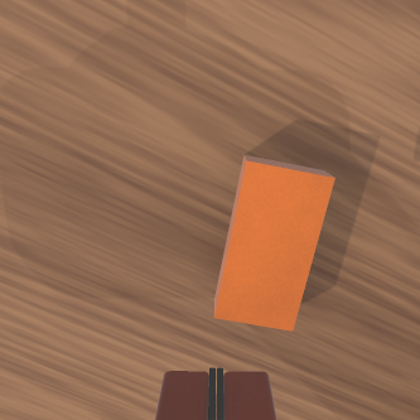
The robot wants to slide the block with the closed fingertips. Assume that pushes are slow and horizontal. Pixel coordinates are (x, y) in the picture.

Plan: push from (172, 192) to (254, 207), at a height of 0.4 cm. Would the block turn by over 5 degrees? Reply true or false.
true
